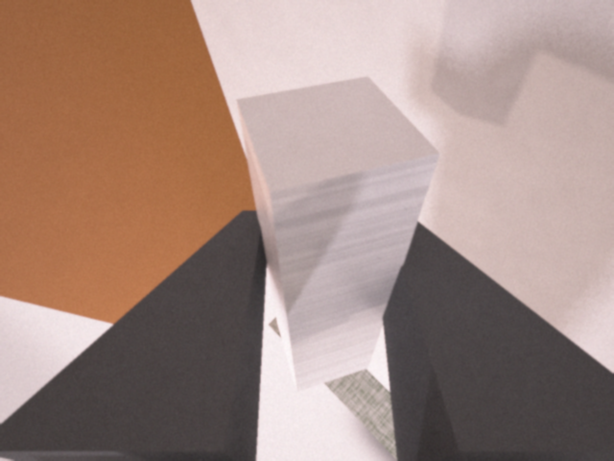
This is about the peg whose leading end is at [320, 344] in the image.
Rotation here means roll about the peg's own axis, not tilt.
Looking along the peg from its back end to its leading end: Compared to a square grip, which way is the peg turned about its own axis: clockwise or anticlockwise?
Anticlockwise
